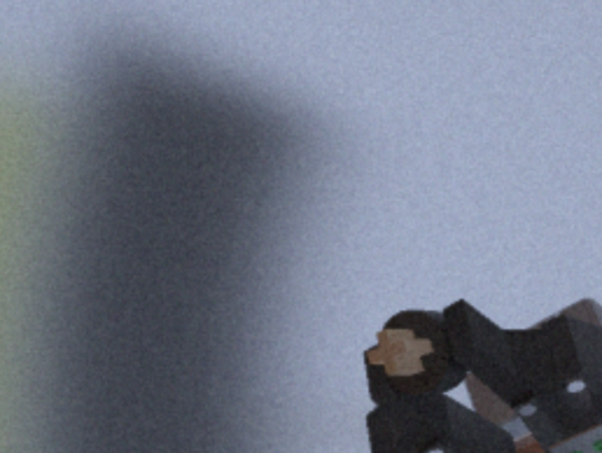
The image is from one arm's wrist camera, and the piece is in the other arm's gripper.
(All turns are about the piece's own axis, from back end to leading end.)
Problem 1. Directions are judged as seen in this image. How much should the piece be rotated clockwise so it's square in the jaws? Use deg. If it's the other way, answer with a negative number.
-9
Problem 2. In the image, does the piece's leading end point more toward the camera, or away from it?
Toward
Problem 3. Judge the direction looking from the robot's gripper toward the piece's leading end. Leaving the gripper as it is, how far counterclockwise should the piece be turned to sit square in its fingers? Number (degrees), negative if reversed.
-9
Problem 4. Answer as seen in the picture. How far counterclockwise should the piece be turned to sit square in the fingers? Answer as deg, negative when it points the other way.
9
